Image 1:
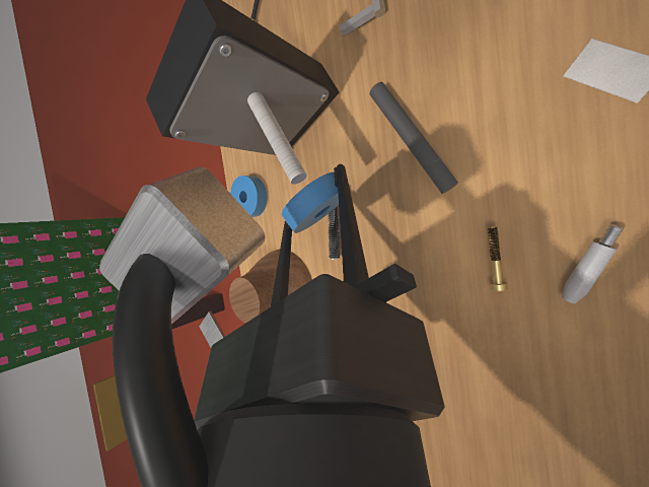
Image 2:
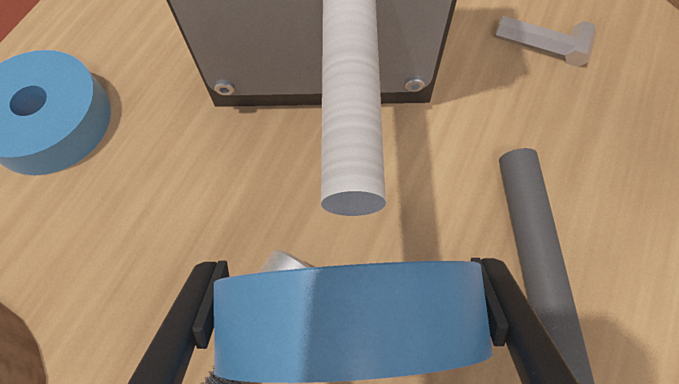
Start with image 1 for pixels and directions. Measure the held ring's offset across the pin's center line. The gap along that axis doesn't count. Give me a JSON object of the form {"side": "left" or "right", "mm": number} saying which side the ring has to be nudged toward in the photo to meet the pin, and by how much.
{"side": "left", "mm": 0.7}
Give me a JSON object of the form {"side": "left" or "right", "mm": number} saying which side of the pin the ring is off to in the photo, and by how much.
{"side": "right", "mm": 0.7}
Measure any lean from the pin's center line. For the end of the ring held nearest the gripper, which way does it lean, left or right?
right
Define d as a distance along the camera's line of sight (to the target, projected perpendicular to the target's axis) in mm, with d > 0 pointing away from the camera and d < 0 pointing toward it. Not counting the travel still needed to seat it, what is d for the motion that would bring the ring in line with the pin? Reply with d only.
-3.4
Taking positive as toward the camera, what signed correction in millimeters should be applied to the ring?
+3.4 mm
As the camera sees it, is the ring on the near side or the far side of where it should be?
the far side
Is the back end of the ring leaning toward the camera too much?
No
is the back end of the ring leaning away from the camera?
yes
